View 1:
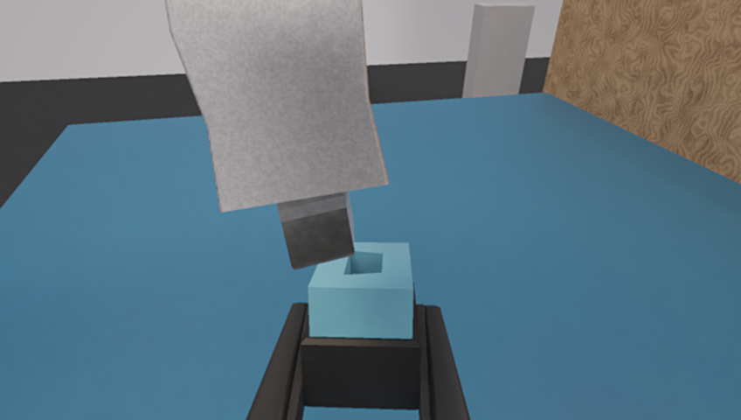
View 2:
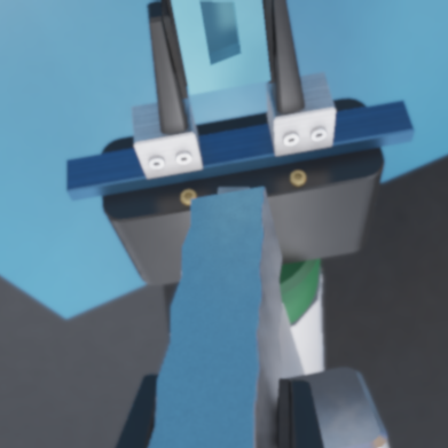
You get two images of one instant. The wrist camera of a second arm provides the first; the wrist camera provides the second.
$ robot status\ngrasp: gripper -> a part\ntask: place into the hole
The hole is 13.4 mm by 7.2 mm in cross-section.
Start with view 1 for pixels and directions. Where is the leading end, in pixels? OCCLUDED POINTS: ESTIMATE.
x=326, y=243
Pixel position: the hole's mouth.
x=364, y=262
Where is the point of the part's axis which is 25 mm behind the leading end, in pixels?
x=280, y=17
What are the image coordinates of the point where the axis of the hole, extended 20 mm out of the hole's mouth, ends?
x=364, y=163
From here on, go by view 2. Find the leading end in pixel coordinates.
x=240, y=206
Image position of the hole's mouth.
x=221, y=31
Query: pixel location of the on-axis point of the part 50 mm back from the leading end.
x=225, y=386
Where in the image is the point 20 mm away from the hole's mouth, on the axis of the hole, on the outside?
x=228, y=61
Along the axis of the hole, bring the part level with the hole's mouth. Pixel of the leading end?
x=234, y=174
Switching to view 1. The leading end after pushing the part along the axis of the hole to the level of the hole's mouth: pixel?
x=330, y=359
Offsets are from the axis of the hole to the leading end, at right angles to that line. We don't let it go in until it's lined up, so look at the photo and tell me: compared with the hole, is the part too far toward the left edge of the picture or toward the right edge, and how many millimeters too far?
Toward the left edge, 5.6 mm
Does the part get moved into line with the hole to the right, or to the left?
right
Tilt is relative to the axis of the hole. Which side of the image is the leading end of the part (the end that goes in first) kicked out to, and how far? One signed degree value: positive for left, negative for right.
-9°
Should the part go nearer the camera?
No
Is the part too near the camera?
Yes
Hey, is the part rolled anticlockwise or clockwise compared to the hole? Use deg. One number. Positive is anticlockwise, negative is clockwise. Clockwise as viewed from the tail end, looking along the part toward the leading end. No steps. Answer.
5
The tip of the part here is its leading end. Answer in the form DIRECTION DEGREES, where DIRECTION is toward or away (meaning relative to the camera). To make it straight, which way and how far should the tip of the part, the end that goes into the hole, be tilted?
toward 3
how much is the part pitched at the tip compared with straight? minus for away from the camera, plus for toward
-3°
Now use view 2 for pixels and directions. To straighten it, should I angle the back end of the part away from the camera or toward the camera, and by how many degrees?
Toward the camera, 4 degrees
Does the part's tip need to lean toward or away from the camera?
It needs to lean away from the camera.
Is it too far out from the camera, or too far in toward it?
Too far out from the camera, 34.0 mm.
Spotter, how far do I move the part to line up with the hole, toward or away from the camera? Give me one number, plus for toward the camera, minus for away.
+34.0 mm
